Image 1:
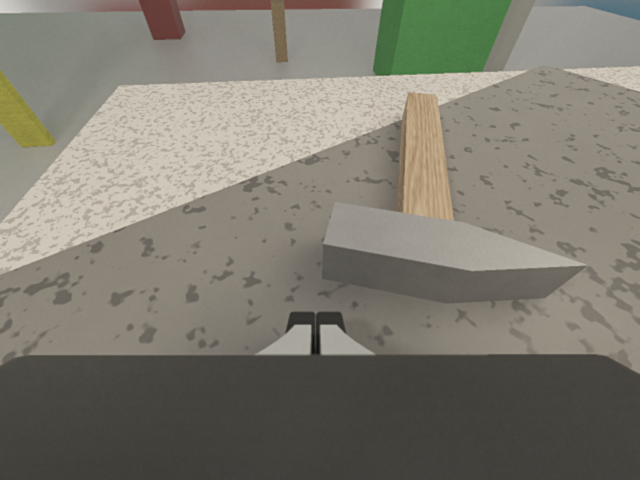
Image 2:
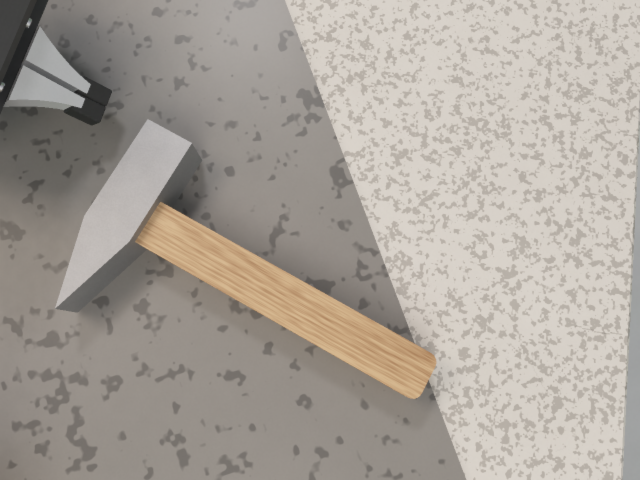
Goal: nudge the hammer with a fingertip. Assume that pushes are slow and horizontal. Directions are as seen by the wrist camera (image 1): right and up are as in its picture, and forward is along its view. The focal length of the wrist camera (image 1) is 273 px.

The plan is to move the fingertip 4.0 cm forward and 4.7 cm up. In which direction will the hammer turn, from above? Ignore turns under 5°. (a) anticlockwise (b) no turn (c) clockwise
c
